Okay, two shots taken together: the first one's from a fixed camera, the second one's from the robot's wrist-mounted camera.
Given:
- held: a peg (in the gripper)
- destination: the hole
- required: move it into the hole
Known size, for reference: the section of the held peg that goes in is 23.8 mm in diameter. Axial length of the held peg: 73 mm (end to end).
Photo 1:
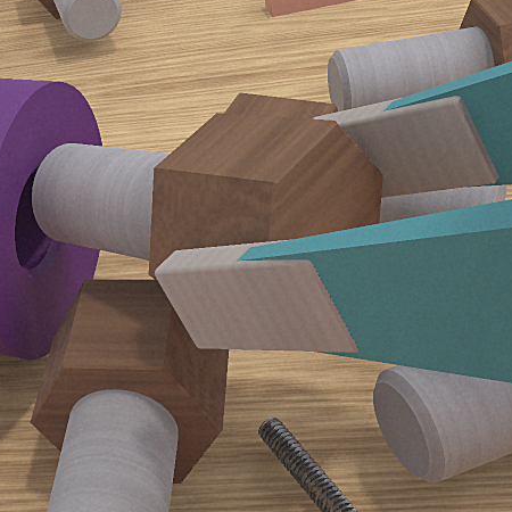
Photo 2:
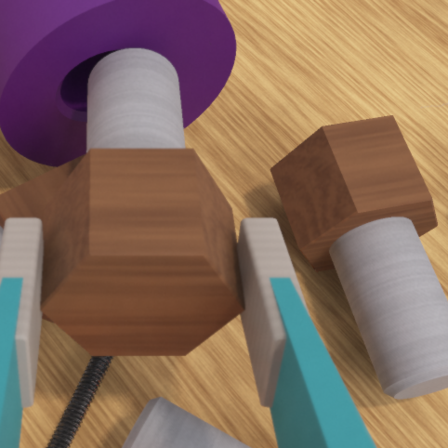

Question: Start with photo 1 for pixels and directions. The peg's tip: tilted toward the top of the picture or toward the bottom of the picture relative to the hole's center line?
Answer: up

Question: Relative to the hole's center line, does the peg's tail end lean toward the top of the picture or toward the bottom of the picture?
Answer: down

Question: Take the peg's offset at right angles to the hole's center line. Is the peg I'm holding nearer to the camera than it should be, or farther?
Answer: It's farther than it should be.

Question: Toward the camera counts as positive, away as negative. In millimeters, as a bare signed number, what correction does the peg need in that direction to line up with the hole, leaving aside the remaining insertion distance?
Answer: 2.0

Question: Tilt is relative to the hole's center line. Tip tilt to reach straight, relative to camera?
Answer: 21.7° toward the camera.

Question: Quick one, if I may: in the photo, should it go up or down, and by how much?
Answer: Down, 7.6 mm
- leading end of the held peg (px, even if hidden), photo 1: (63, 191)
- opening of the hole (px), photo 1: (41, 220)
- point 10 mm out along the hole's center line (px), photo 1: (79, 225)
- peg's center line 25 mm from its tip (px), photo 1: (140, 204)
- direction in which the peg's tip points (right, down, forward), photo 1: [-0.66, -0.12, 0.74]
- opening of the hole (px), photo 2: (104, 87)
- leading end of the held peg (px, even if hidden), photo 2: (132, 81)
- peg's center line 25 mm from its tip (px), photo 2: (135, 147)
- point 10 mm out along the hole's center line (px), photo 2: (116, 116)
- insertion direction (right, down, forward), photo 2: [-0.31, -0.86, 0.41]
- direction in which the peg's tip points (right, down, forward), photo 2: [0.00, -0.79, 0.61]
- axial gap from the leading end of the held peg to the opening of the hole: 3.8 mm
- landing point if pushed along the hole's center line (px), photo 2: (128, 70)
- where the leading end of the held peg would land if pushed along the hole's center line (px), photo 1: (49, 190)

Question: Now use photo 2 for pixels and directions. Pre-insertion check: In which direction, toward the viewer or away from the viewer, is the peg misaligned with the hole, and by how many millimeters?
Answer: Toward the viewer, 2.5 mm
